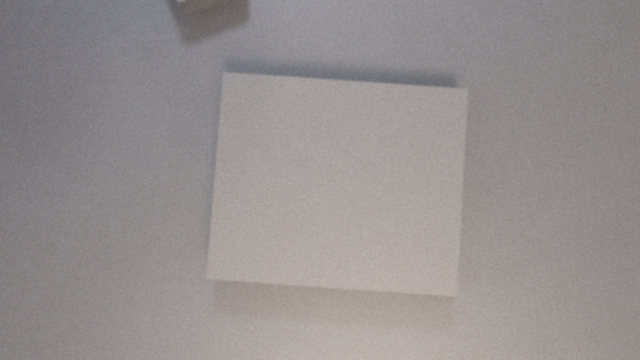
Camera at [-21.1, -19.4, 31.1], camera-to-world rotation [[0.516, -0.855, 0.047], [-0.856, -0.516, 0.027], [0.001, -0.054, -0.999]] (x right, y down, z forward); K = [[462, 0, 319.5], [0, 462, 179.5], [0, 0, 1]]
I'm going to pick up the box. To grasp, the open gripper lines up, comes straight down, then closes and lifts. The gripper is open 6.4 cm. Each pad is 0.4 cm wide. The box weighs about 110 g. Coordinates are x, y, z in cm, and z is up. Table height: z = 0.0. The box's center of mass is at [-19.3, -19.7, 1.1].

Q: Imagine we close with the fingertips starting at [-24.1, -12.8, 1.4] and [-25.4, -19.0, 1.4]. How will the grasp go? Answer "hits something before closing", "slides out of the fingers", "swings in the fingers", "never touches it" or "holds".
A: hits something before closing
